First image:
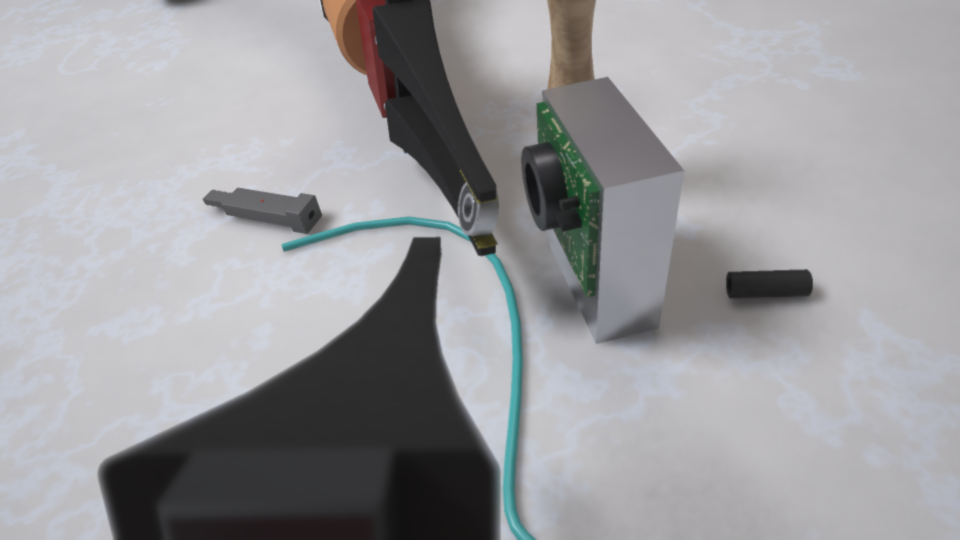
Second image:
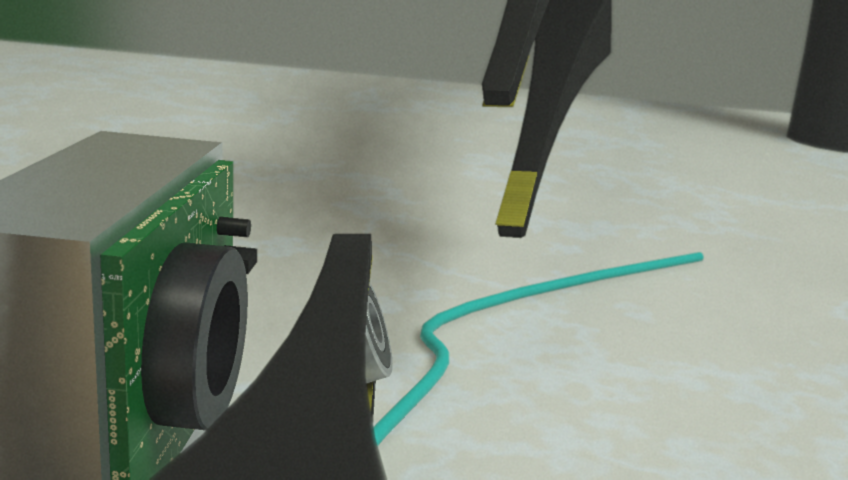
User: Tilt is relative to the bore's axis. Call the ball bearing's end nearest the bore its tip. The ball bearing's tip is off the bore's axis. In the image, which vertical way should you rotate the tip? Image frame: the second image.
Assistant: Up
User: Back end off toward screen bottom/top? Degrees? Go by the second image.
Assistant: Toward screen top, 22°
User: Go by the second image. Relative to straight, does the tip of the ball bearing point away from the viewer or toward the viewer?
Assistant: away
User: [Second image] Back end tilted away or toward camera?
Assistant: toward
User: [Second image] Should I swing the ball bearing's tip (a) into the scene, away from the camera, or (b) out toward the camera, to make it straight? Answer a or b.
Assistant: b
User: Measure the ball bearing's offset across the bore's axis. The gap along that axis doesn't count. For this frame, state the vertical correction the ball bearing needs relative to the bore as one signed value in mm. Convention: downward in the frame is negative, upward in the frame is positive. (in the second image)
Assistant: -2.7 mm
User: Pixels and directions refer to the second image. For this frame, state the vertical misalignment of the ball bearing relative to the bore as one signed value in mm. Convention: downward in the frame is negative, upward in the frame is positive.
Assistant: +2.7 mm
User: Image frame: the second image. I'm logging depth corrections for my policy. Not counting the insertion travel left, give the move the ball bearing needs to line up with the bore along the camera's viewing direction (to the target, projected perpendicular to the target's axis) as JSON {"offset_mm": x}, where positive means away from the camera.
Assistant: {"offset_mm": -4.8}
